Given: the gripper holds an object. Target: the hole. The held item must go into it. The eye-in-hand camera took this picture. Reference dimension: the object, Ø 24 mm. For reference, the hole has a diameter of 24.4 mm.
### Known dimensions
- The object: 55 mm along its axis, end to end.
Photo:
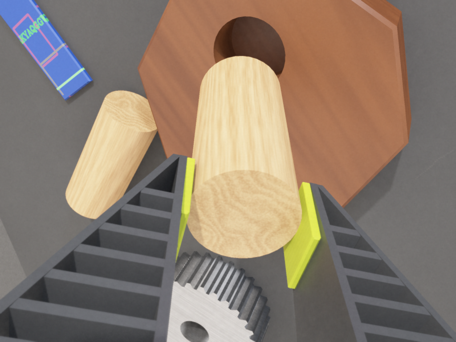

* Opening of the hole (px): (248,54)
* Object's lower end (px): (240,94)
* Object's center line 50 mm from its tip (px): (243,201)
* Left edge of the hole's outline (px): (213,50)
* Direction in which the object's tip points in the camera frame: [0.01, -0.58, 0.81]
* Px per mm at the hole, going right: 3.0
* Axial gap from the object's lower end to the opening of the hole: 19.0 mm
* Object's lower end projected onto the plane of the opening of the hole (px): (259,73)

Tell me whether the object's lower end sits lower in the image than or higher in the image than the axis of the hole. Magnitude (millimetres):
Lower, 5.9 mm

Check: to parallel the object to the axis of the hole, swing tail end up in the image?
Yes

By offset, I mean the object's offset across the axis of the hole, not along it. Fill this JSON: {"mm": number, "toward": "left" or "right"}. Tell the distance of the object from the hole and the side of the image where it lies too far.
{"mm": 3.8, "toward": "right"}

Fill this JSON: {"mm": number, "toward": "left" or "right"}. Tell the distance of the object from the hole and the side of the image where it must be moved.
{"mm": 3.8, "toward": "left"}

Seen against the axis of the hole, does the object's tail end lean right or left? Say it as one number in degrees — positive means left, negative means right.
-20

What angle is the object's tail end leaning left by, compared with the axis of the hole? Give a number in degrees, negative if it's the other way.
-20
